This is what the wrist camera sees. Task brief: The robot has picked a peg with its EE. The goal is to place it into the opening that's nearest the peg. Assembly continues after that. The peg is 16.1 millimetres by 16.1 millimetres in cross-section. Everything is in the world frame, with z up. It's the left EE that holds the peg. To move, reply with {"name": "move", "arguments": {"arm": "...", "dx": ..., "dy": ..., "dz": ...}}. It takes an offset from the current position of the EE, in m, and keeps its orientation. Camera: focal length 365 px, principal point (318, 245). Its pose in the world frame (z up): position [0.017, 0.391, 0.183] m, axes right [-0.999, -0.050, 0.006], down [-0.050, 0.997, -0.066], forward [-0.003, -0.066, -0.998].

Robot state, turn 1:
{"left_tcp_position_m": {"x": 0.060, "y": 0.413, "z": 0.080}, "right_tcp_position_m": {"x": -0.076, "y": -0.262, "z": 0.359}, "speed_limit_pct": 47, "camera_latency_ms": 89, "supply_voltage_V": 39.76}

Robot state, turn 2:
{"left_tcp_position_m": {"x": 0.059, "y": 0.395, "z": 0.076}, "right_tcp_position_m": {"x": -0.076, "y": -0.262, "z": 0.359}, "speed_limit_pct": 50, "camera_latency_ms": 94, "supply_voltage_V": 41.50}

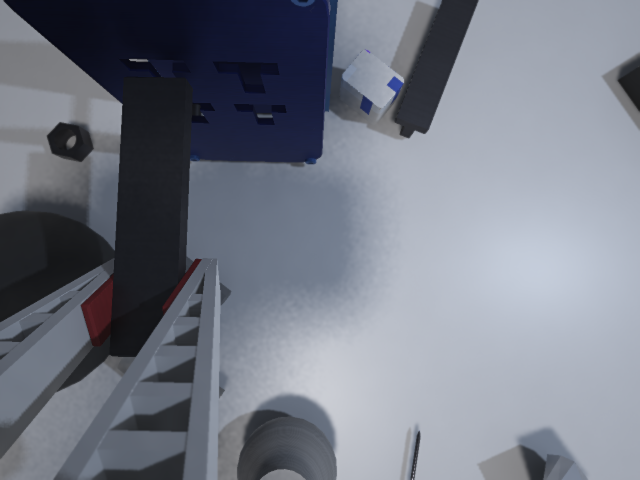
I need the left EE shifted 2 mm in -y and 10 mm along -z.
{"name": "move", "arguments": {"arm": "left", "dx": 0.000, "dy": -0.002, "dz": -0.010}}
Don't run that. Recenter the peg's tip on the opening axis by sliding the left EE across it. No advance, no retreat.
{"name": "move", "arguments": {"arm": "left", "dx": 0.001, "dy": 0.000, "dz": 0.000}}
